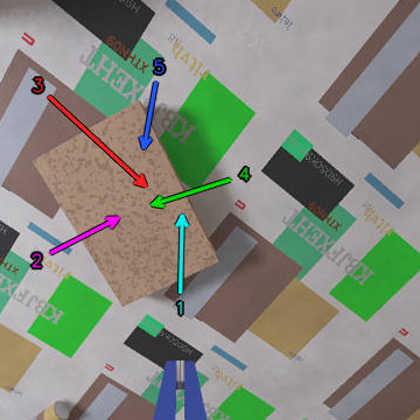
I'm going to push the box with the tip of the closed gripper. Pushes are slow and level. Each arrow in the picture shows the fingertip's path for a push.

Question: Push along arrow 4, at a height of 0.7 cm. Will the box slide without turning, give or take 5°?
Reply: Yes.
